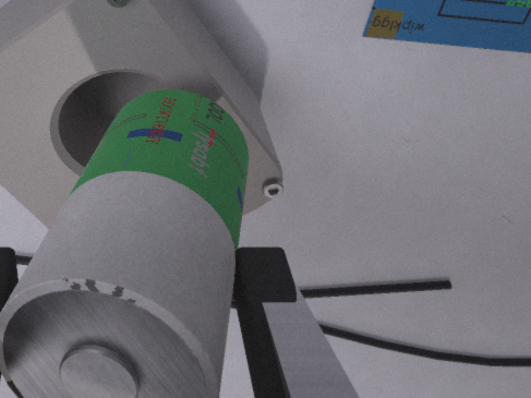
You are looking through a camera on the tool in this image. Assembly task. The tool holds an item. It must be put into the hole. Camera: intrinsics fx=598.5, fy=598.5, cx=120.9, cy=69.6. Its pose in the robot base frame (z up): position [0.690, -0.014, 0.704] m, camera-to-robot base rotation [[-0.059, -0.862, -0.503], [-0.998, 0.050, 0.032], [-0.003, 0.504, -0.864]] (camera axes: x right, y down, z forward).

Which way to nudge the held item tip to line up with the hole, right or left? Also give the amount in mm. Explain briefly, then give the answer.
Leading end at (176, 153), hole at (122, 131)
Gap along the axis ≈ 17.6 mm
Pushed straight in, it lands at (170, 110)
Its miss has a component of 49.2 px right
Scale that way ≈ 3.87 px/mm
Offset = 49.2 / 3.87 = 12.7 mm
So: left, 12.7 mm

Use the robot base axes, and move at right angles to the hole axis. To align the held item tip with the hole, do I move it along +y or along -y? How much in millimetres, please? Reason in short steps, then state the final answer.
Move right ≈ -12.7 mm, along [0.01, -1.00, 0.00]
Move farther from the camera ≈ 5.8 mm, along [-1.00, -0.01, 0.00]
y: -12.7 × -1.0 + 5.8 × -0.01 = 12.6 mm
So: +y, 12.6 mm

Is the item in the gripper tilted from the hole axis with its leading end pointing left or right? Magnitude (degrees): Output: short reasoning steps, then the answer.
Leading end at (176, 153)
50 mm back along its center line: (120, 315)
If it were straight, that would be at (200, 350)
The difference has a component of 77.6 px left
At about 6.36 px/mm, that's 77.6 / 6.36 = 12.2 mm
Its tail end leans asin(12.2 / 50) = 14° that way, so its leading end points right
So: right, 14°

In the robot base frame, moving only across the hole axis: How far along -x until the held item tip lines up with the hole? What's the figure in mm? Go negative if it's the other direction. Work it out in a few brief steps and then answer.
Move right ≈ -12.7 mm, along [0.01, -1.00, 0.00]
Move farther from the camera ≈ 5.8 mm, along [-1.00, -0.01, 0.00]
x: -12.7 × 0.01 + 5.8 × -1.0 = -5.9 mm
So: 5.9

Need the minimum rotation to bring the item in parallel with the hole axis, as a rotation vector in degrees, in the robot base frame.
[14, -8, 0]

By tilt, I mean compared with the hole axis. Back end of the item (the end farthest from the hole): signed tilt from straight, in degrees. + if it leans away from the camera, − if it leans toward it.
-8°

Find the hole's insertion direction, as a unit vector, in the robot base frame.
[0.00, 0.00, -1.00]

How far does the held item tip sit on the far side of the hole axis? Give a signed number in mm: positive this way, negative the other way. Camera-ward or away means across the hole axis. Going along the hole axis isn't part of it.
-5.8

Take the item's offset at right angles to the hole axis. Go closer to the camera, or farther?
Farther.
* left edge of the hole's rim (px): (58, 135)
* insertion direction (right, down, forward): [0.00, -0.50, 0.86]
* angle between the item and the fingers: 16°
